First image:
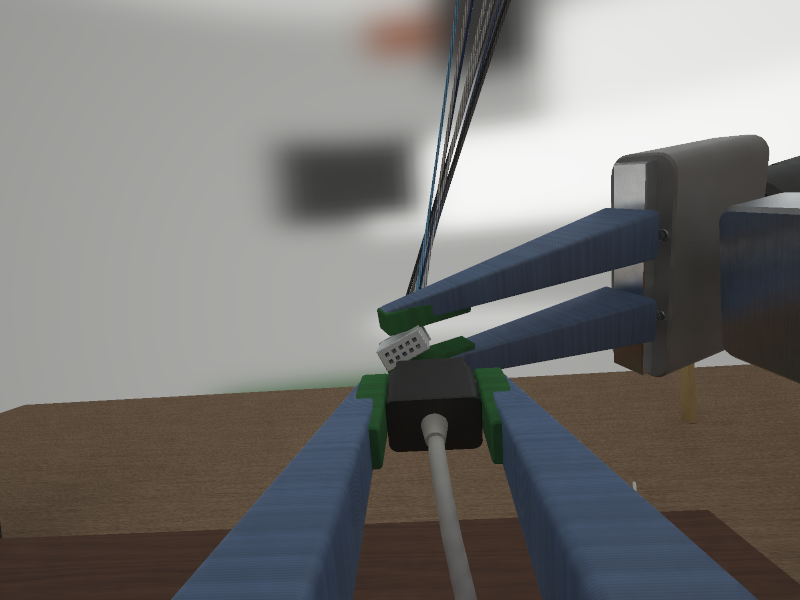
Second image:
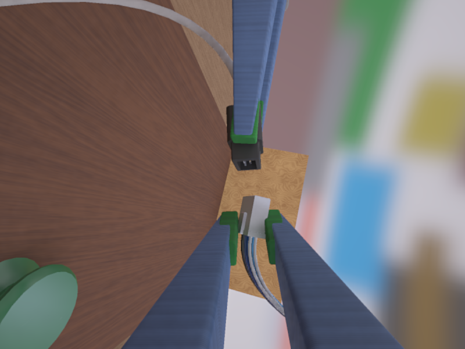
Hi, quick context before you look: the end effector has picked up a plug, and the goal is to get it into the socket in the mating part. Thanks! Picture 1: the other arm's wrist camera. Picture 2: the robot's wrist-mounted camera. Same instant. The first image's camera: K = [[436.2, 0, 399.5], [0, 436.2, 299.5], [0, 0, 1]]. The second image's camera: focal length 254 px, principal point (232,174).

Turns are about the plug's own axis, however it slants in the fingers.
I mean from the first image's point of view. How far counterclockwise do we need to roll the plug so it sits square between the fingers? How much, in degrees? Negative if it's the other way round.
-22
